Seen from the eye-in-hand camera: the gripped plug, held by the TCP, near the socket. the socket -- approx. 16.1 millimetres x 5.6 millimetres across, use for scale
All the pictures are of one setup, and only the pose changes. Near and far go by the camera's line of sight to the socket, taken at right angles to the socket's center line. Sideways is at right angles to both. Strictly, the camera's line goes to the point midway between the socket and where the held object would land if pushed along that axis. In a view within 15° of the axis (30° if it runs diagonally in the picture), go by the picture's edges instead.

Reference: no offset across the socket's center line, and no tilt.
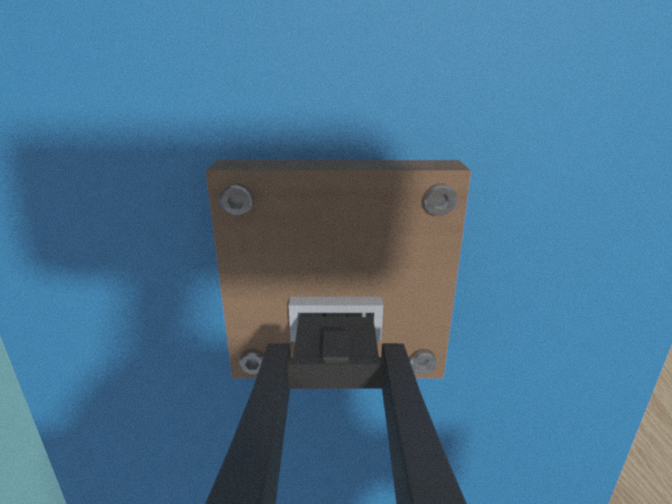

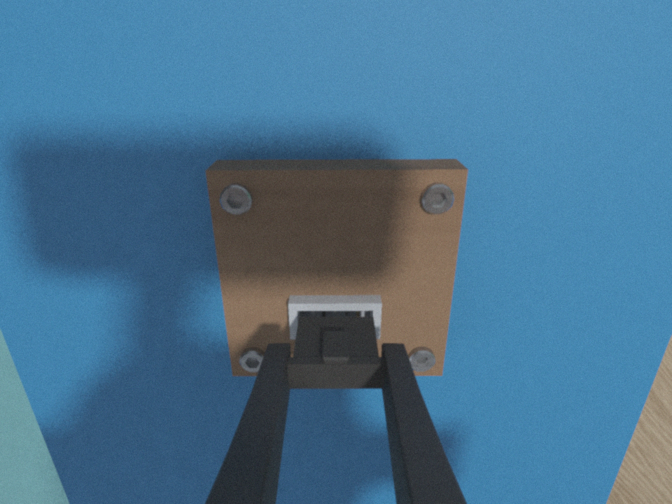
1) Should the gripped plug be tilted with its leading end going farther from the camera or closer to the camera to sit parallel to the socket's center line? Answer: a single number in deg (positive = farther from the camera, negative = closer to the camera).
0
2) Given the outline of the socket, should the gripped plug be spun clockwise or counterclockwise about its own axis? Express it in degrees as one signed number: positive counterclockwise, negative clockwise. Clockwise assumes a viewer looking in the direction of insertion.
0
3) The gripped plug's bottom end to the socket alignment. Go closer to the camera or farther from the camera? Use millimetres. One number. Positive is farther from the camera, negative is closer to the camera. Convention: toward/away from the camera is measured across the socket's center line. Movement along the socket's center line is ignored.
0.1

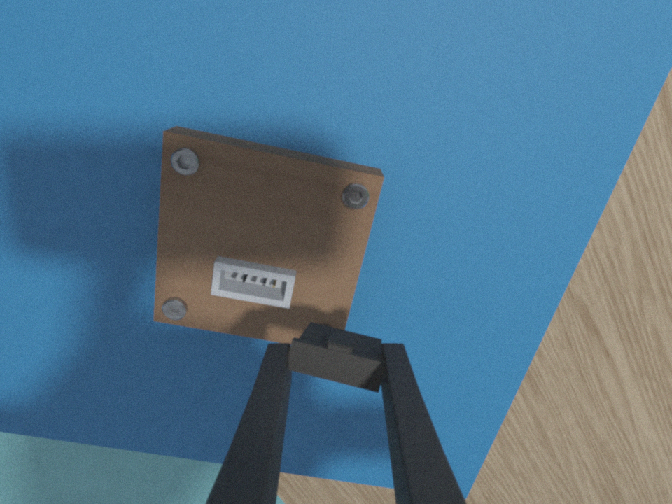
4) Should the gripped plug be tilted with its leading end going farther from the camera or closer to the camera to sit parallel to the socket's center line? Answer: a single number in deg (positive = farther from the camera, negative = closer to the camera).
-18
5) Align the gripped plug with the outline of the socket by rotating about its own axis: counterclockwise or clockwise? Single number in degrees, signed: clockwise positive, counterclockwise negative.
1
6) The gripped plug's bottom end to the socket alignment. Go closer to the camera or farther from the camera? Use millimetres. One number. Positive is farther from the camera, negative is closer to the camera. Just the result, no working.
-0.4

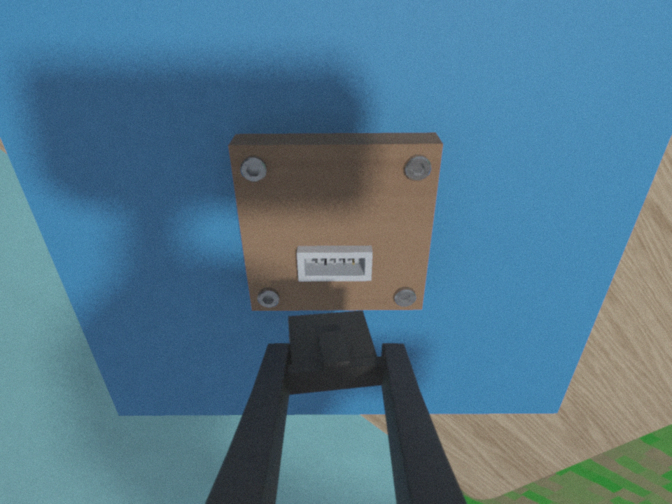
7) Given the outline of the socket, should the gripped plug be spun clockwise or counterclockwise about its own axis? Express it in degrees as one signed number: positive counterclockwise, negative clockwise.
2
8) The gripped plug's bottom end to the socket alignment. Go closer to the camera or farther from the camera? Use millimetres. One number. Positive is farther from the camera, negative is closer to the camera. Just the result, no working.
4.2

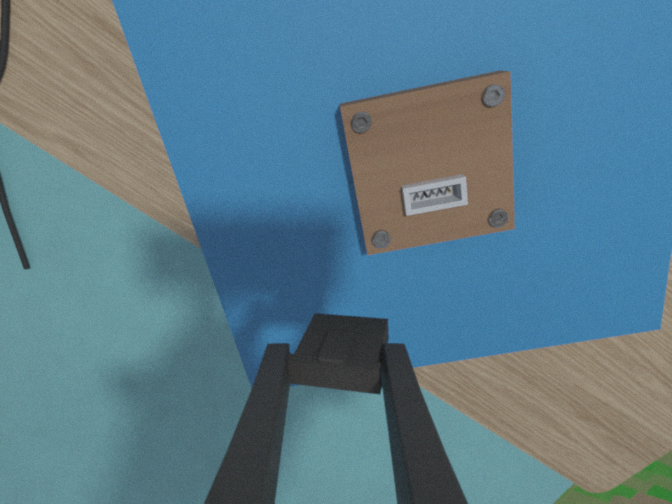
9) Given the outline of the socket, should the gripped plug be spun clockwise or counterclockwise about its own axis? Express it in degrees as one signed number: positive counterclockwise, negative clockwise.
6

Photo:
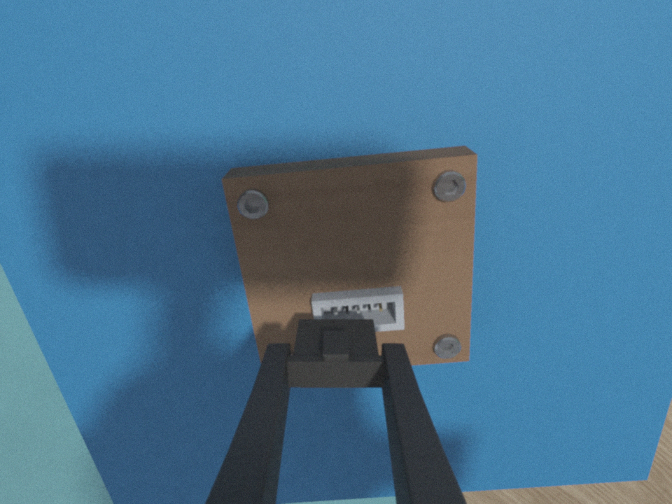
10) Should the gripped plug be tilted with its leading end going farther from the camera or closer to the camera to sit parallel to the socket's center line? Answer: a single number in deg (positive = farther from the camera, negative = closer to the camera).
-4
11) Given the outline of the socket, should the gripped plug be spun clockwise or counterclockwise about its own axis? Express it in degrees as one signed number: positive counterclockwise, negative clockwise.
6
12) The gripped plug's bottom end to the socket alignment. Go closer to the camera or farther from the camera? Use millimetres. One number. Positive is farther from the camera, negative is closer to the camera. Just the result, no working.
-0.5

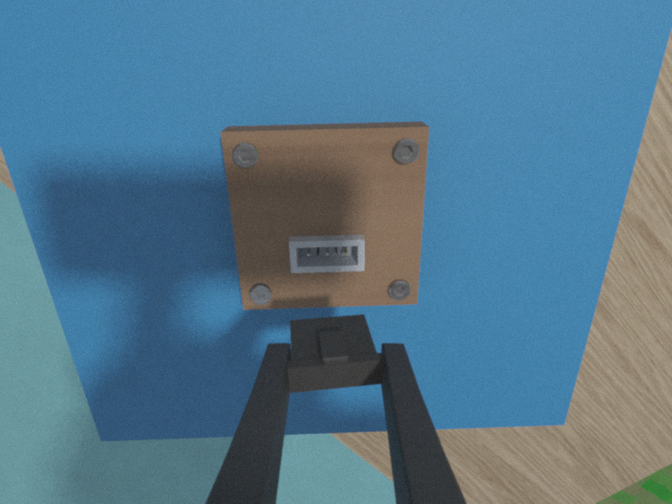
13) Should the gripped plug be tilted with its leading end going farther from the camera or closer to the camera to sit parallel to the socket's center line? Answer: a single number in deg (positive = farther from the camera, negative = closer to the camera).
0
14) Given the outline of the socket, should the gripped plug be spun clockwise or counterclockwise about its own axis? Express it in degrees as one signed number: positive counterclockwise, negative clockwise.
0
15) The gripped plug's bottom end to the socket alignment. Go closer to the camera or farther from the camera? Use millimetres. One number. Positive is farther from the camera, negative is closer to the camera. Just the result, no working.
-3.5

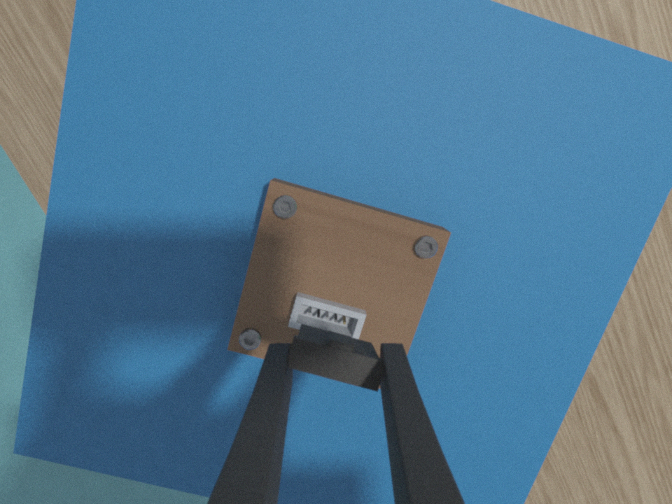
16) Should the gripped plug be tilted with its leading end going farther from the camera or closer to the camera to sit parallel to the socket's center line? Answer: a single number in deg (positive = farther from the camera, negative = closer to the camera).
-13
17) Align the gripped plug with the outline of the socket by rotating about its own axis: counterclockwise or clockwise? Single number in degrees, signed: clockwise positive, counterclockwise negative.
0
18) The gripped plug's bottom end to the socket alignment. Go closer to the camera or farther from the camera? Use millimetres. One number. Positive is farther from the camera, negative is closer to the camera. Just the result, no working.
5.2
